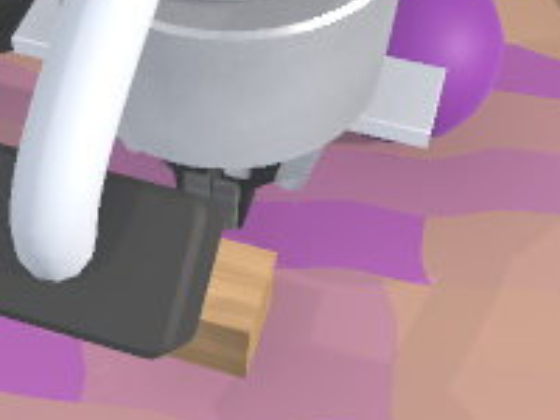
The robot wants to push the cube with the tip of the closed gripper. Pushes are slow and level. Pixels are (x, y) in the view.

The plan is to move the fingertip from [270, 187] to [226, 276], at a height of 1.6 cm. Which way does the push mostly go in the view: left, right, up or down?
down

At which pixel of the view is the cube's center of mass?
[215, 304]

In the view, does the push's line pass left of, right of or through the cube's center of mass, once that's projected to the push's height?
Through it

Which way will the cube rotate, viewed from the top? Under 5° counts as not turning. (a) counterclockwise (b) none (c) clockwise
b
